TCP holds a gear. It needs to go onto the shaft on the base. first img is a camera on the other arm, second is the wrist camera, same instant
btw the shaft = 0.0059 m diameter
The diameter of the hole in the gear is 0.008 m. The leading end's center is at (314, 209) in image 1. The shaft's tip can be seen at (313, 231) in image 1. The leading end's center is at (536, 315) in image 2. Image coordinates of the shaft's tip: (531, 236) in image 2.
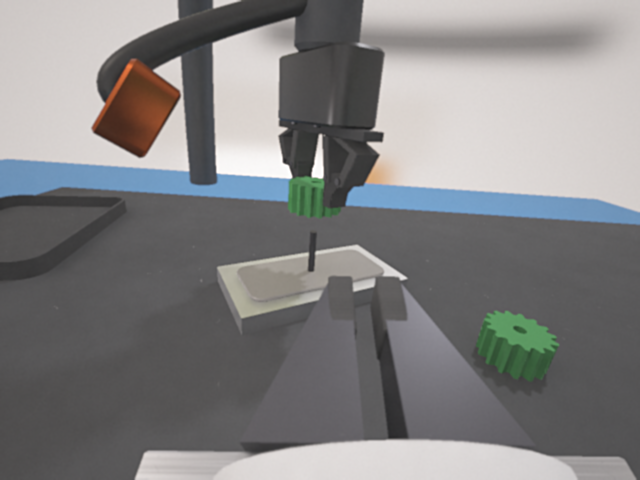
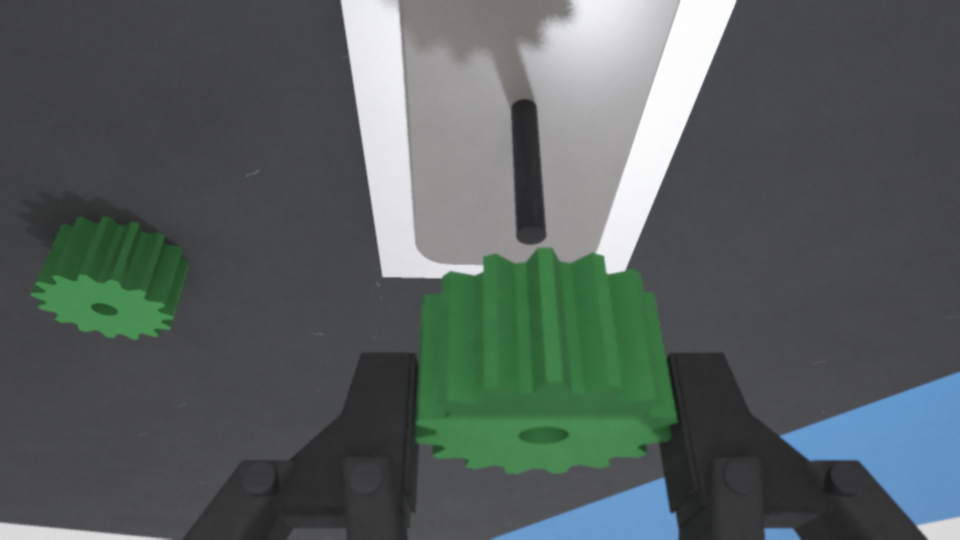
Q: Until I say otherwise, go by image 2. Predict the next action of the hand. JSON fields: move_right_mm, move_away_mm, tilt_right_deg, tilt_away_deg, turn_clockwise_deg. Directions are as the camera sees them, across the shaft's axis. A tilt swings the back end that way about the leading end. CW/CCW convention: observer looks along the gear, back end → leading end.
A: {"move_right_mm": -0.1, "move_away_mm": 0.6, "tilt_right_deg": 0, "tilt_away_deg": 0, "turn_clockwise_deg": 0}

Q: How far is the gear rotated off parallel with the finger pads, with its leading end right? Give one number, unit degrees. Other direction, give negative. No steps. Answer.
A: 0
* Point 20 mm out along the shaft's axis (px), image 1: (315, 207)
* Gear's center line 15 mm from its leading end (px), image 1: (315, 191)
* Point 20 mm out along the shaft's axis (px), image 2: (536, 325)
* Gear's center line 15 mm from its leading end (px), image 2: (541, 393)
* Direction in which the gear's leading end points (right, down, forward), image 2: [0.00, -0.83, 0.56]
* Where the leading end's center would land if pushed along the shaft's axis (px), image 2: (531, 234)
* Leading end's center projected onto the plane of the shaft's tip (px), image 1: (312, 231)
